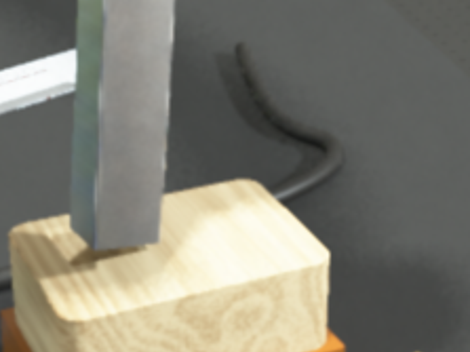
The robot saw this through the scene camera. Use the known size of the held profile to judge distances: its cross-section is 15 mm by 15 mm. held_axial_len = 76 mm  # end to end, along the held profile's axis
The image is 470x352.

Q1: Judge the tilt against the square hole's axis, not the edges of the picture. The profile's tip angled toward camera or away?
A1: toward
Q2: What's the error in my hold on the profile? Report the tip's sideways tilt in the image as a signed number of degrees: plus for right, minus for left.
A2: -5°
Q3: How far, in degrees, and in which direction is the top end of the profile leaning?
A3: 5° to the right
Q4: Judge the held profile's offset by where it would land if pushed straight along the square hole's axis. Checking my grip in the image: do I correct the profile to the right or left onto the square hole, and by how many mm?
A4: Left, 4 mm
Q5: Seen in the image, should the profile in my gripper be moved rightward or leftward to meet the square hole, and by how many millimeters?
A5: Leftward, 4 mm
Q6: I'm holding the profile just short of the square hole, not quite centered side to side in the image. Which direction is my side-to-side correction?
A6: Leftward.
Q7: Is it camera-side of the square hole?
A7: Yes.
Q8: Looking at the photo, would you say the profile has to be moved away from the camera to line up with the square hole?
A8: Yes
